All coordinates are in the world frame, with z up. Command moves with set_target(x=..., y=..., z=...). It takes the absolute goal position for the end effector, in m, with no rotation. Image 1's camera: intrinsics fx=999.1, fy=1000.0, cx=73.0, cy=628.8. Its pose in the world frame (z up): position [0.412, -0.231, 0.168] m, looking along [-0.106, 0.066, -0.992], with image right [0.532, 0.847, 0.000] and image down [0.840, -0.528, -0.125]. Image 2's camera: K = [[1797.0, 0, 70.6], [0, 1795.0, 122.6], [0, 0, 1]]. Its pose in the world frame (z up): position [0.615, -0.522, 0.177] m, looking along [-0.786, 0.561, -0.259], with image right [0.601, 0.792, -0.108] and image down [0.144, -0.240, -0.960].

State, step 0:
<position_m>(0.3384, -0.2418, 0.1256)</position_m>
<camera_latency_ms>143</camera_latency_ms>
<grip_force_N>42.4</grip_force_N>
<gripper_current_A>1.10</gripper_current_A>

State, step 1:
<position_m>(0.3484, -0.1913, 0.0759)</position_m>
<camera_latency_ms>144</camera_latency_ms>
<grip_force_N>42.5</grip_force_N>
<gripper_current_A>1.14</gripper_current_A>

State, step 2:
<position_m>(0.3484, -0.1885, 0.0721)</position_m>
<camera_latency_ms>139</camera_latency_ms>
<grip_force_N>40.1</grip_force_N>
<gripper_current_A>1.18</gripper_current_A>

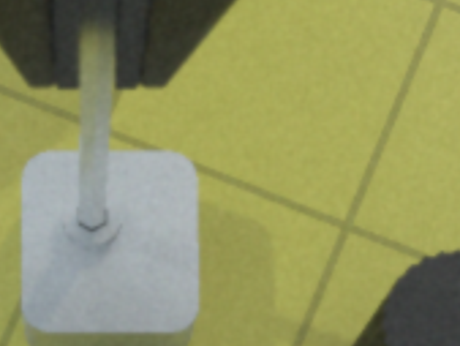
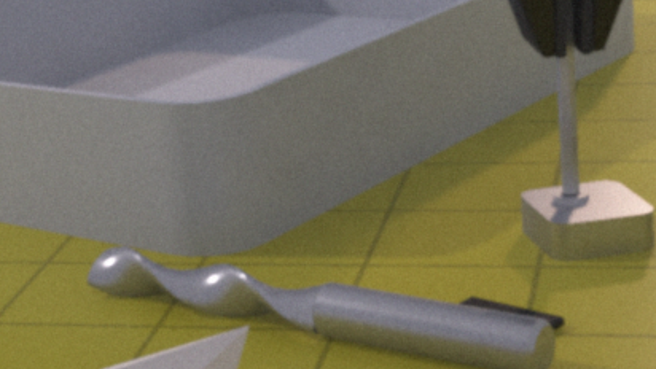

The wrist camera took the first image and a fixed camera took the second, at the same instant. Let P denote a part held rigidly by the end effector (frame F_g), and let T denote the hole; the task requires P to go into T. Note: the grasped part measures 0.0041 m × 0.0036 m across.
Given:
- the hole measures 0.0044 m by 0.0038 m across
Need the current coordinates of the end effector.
(0.3484, -0.1885, 0.0721)
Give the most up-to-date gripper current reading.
1.18 A
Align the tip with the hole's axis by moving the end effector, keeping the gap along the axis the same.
set_target(x=0.3484, y=-0.1885, z=0.0721)
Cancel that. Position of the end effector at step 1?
(0.3484, -0.1913, 0.0759)
